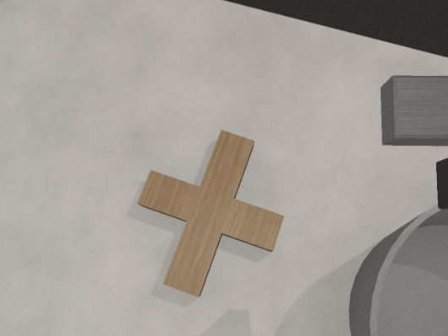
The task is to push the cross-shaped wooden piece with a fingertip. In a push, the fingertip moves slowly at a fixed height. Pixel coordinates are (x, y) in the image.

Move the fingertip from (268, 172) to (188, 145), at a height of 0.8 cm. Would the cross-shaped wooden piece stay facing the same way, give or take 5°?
No
